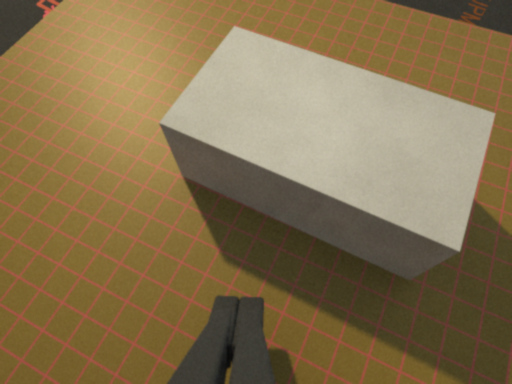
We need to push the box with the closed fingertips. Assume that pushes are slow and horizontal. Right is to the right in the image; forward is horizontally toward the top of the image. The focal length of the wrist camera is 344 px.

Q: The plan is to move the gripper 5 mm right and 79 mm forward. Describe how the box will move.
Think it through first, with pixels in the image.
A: The push goes from (239, 306) to (253, 139).
In the image, it goes mostly up.
The center of mass is at (318, 148). Projected to the push's height, it's at (316, 157).
The push's line passes left of the center of mass.
Pushing up, left of the center of mass, turns it clockwise.
Answer: It slides, and turns clockwise by about 30° (seen from above).
